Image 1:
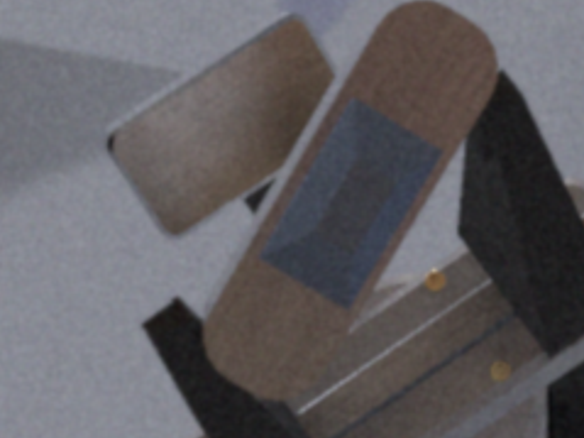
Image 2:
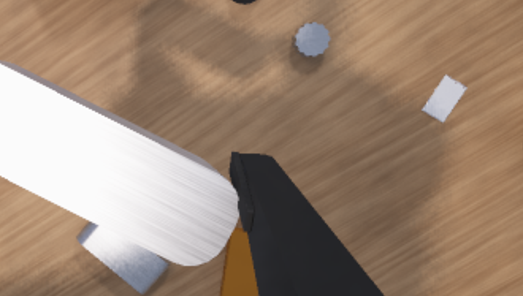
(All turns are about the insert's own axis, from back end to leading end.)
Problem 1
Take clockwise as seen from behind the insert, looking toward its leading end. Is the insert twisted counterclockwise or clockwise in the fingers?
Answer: clockwise
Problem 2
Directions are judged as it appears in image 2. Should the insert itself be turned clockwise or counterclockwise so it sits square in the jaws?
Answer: counterclockwise
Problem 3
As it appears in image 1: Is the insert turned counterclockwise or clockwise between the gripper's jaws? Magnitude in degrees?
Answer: counterclockwise, 25°
